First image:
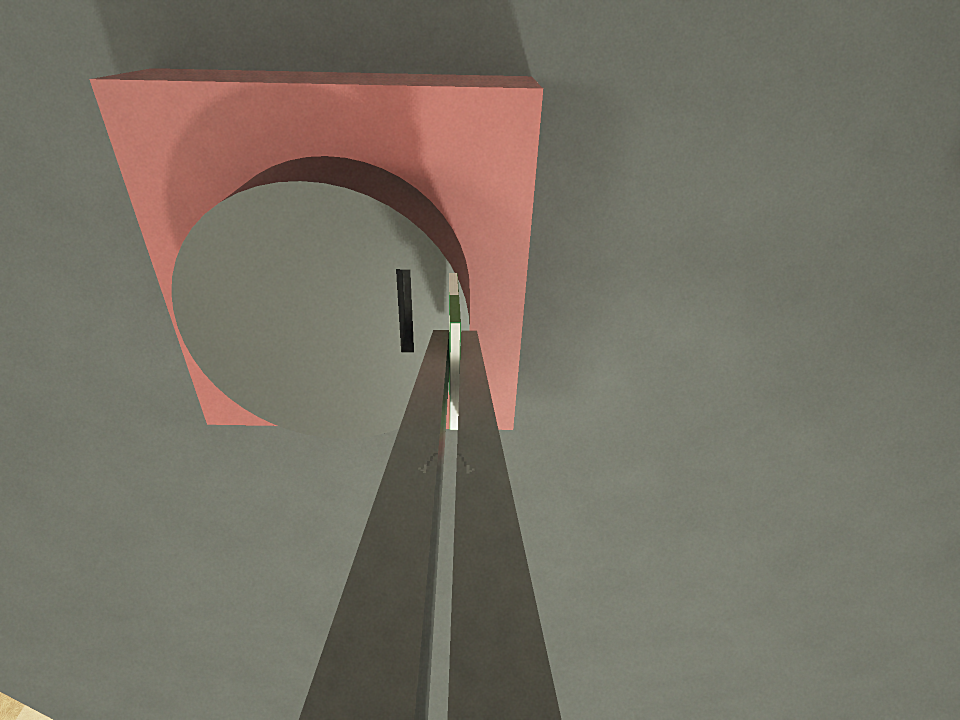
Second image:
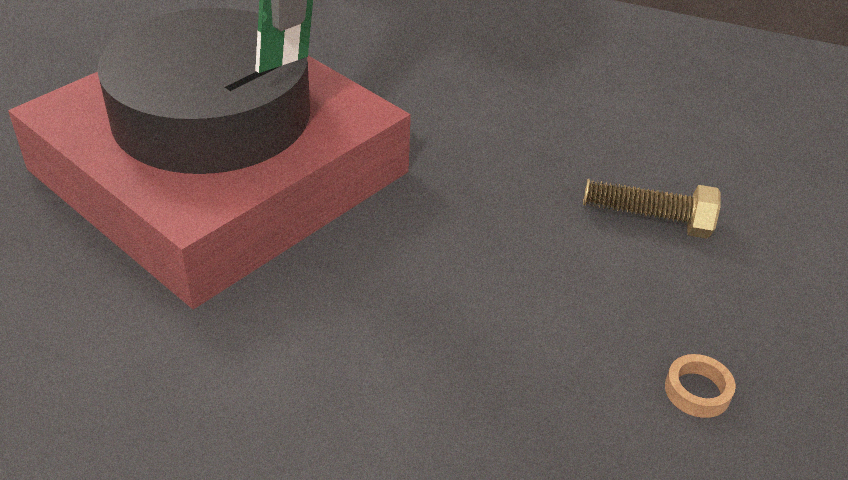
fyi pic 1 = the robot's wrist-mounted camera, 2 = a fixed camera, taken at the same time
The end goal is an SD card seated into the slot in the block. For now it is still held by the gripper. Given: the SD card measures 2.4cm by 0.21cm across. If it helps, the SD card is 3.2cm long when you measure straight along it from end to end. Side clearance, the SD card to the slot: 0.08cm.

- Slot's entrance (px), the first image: (405, 312)
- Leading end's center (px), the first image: (453, 319)
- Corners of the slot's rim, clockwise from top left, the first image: (395, 269), (410, 269), (414, 352), (401, 352)
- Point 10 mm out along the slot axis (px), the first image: (401, 331)
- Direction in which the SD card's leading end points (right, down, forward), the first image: [-0.04, -0.43, 0.90]
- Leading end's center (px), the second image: (282, 63)
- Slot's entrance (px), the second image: (253, 76)
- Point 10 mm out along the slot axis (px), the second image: (251, 53)
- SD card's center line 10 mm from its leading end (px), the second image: (284, 39)
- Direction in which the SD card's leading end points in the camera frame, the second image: [-0.16, 0.77, 0.62]
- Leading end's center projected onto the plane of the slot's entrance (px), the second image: (283, 86)
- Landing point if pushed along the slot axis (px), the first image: (454, 300)
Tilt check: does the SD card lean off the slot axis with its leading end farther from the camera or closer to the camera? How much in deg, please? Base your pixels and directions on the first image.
8 degrees farther
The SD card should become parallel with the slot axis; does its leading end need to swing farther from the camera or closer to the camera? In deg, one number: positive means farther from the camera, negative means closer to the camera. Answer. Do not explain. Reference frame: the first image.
-8
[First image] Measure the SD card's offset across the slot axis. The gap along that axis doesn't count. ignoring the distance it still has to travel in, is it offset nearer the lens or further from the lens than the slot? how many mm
nearer the lens, 6 mm
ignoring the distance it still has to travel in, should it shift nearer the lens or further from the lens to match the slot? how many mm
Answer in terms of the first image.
further from the lens, 6 mm
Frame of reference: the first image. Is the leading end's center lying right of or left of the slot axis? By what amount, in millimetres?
13 mm right
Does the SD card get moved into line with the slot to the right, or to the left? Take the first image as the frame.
left
